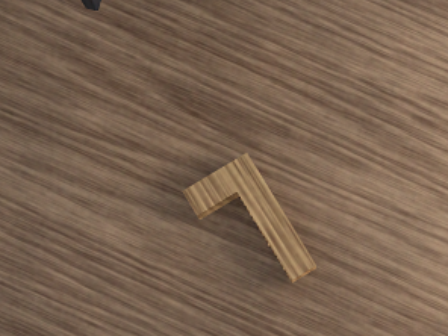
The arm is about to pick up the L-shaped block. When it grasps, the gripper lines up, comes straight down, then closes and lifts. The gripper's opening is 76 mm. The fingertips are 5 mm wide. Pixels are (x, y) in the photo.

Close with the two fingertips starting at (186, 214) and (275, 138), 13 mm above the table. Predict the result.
It's held firmly, and lifts cleanly.
